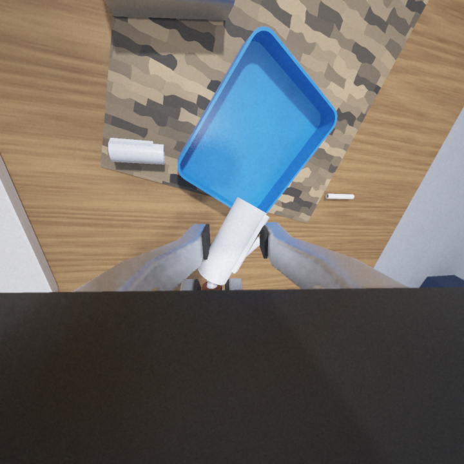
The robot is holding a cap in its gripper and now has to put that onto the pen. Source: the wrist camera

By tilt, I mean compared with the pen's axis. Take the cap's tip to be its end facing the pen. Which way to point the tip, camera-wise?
Away from the camera.
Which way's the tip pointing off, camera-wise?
Toward the camera.
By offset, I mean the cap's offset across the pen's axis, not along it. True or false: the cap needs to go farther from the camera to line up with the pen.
True
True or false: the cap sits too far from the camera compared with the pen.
False
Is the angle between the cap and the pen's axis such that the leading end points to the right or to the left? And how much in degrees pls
left, 31 degrees
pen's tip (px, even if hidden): (211, 276)
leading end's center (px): (211, 275)
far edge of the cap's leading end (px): (211, 268)
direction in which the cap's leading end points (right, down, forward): [-0.49, 0.86, 0.17]
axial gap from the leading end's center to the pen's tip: 5.9 mm
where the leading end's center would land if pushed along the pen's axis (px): (212, 283)
